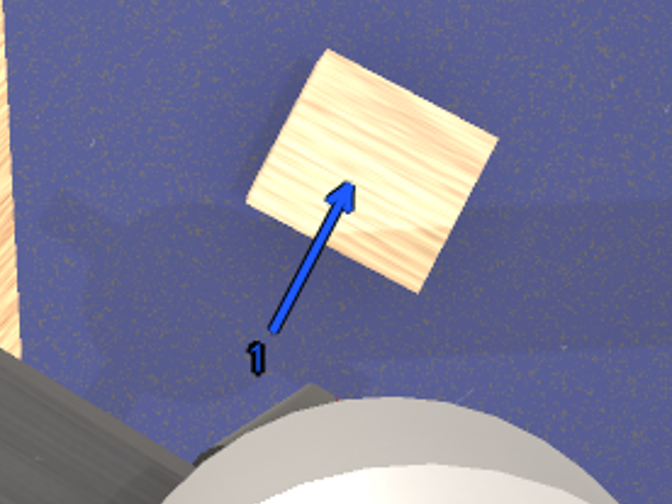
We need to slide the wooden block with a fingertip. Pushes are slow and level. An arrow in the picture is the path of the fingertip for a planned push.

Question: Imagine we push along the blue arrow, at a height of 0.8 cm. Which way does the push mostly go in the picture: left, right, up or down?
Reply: up

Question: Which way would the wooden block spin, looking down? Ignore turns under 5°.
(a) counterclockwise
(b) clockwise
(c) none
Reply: c
